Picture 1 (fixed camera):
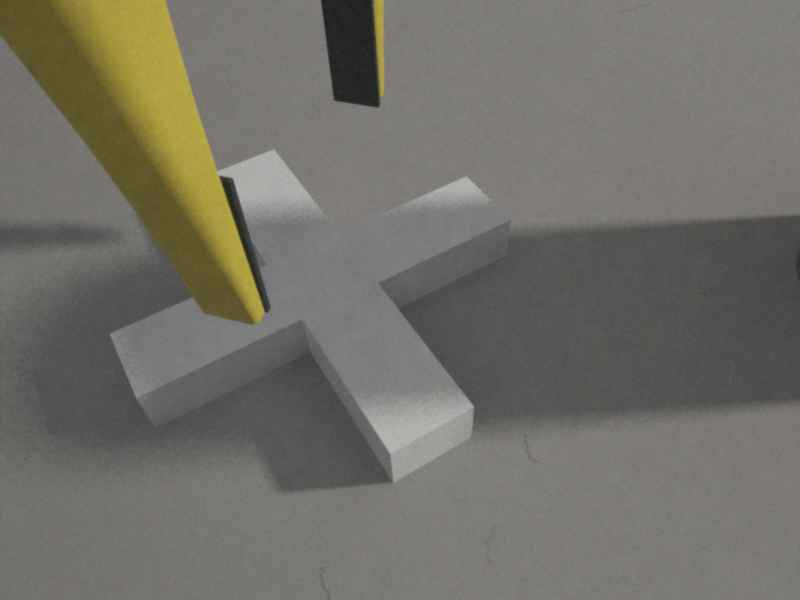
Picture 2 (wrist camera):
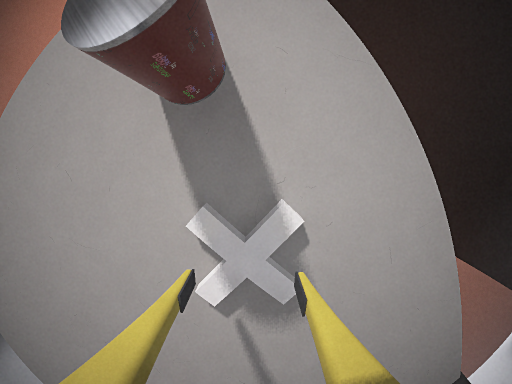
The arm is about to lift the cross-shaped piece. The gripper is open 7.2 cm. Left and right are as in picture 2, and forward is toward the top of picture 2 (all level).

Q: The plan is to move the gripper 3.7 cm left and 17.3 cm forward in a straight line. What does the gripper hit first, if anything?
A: The can
